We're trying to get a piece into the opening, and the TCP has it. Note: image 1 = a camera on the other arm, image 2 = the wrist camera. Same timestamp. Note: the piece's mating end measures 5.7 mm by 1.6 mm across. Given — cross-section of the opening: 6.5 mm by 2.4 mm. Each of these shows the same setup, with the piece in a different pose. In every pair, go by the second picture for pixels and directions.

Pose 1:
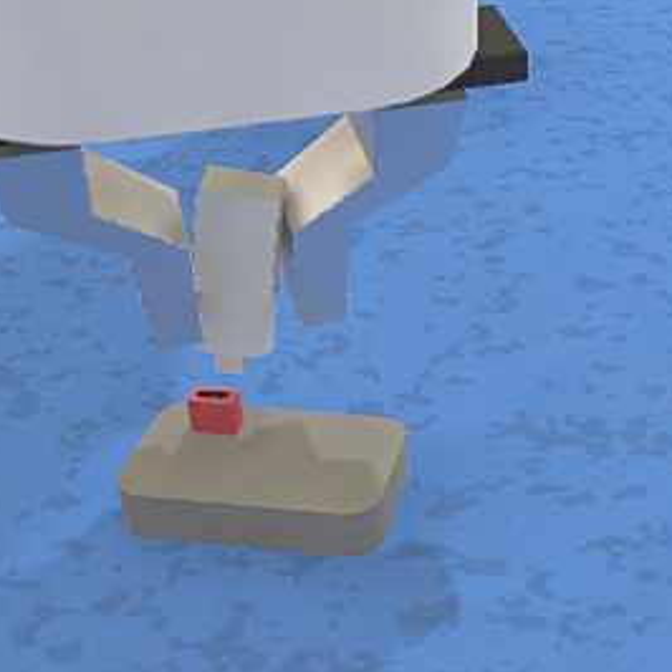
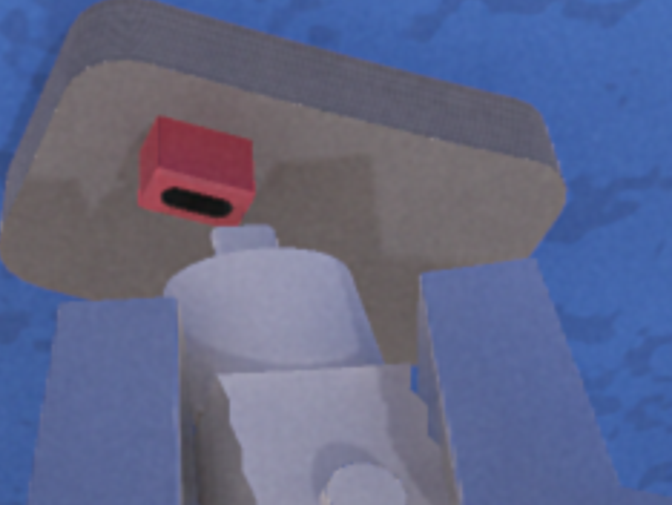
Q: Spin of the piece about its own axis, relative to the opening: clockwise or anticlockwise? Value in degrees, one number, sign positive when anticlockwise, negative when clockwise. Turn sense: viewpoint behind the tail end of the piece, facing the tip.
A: 10

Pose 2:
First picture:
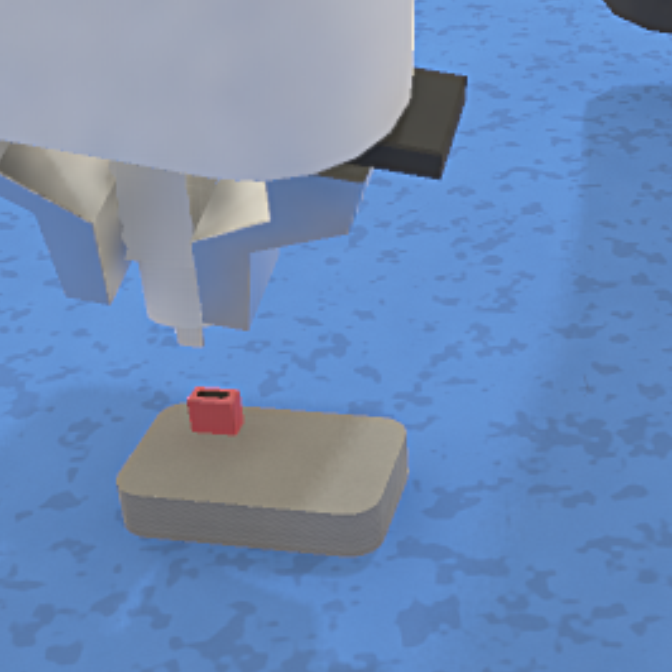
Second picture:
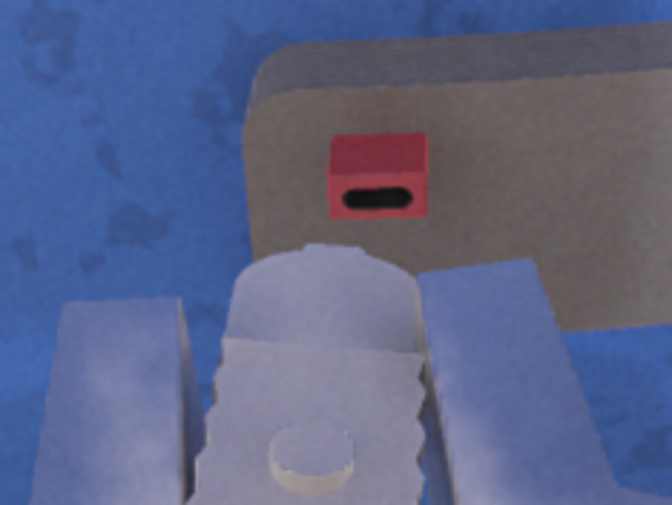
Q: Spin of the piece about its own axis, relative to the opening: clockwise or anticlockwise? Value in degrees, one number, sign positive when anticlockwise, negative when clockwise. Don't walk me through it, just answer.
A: -7
